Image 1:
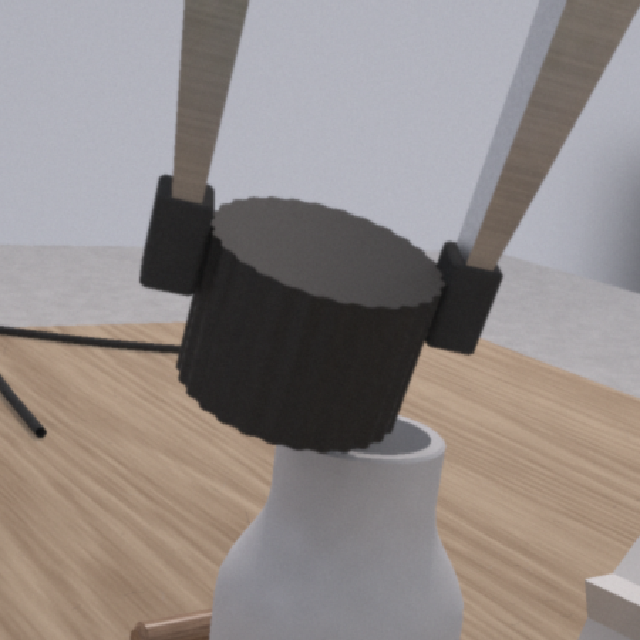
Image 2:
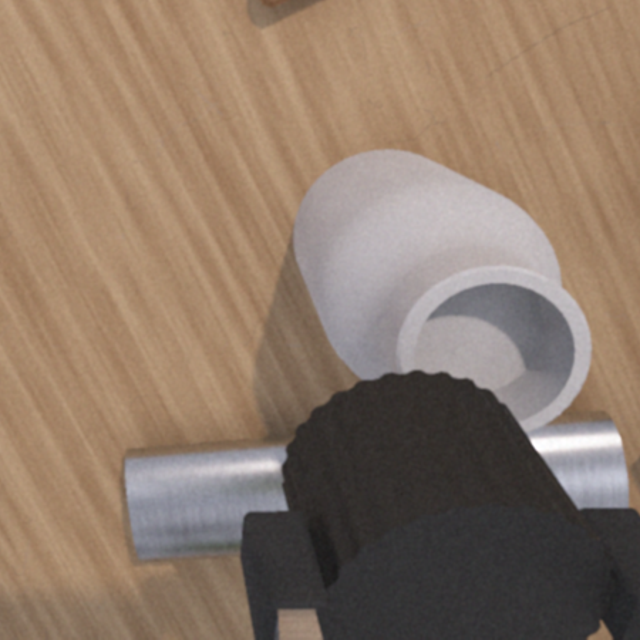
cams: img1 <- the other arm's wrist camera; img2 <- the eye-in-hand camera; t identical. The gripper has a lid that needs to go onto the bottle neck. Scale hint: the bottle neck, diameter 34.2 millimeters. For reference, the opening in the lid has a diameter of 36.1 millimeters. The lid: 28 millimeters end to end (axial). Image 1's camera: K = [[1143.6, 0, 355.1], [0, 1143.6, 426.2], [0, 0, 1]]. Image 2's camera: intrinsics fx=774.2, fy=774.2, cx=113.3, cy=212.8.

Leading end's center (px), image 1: [288, 387]
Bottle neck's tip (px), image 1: [362, 431]
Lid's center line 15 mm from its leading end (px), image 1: [309, 316]
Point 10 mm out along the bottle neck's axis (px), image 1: [369, 383]
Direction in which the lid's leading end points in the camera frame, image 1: [-0.28, 0.83, 0.49]
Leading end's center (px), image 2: [399, 465]
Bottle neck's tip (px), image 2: [493, 356]
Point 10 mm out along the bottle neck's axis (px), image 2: [514, 378]
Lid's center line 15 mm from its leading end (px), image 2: [430, 534]
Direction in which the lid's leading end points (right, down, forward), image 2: [0.00, -0.44, 0.90]
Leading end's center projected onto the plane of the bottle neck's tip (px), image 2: [383, 431]
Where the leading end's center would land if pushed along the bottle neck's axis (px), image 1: [280, 451]
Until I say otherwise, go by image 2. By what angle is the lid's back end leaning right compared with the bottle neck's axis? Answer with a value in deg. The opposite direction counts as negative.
7
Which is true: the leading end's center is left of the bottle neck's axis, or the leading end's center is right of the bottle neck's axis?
Left
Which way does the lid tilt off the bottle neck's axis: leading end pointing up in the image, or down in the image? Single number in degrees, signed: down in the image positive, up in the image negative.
-14
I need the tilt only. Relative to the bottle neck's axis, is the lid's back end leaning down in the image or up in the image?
Down
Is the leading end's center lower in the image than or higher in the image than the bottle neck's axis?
Lower
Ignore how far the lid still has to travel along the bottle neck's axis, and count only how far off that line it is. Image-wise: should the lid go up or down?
Up
